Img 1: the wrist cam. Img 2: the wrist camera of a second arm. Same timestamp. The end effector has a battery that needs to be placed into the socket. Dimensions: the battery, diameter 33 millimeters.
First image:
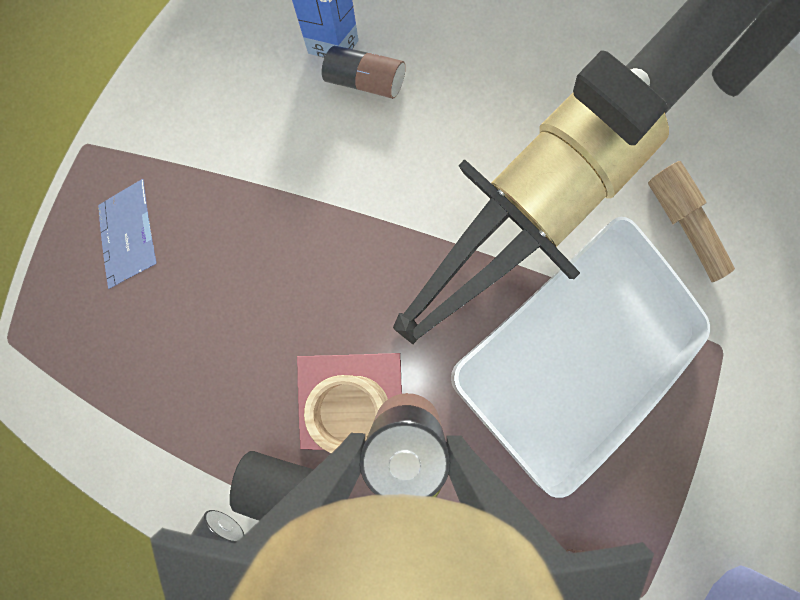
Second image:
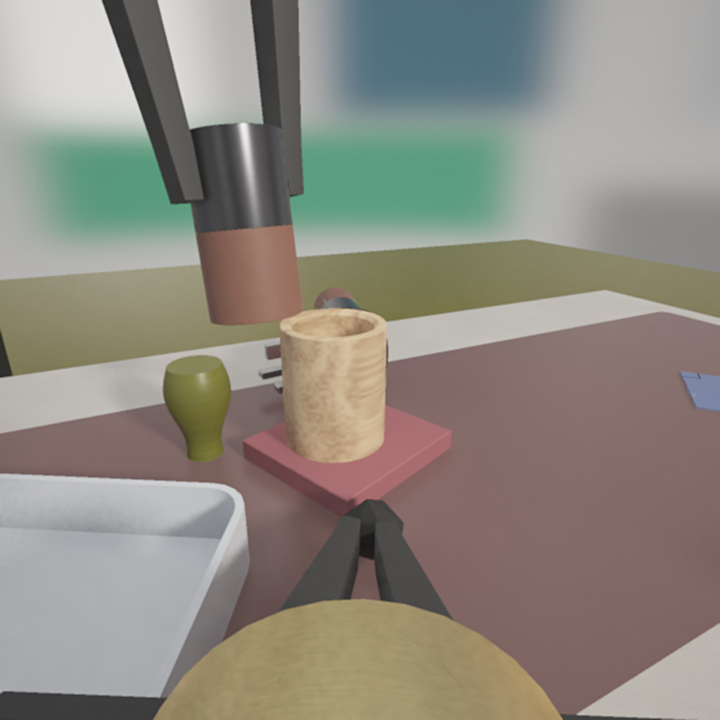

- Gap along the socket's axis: 9.1 mm
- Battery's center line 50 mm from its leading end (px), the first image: (405,455)
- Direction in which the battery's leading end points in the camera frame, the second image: [0.09, 0.96, 0.27]
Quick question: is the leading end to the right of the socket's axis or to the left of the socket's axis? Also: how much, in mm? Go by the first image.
Right, 33.7 mm
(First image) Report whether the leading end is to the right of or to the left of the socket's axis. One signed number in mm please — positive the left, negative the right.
-33.7
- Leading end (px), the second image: (257,316)
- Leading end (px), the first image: (407,424)
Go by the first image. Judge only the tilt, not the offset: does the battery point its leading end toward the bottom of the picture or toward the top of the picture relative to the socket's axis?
Up
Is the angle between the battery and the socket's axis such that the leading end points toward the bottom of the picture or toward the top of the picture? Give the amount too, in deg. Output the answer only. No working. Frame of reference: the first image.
Up, 8°
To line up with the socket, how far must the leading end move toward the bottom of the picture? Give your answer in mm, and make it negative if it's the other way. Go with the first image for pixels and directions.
-3.4
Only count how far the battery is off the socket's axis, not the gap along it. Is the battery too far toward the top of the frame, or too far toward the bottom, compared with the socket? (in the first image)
Too far toward the bottom
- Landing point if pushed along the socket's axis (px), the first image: (407,423)
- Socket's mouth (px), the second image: (333,322)
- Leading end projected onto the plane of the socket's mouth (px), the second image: (259,339)
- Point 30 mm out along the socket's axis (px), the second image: (331,248)
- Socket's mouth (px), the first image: (343,415)
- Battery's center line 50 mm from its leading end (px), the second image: (236,168)
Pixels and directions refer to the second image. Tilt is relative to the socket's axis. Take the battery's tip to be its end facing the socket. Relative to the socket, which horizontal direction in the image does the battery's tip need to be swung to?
Left
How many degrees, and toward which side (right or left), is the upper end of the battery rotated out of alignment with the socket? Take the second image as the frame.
4° to the left
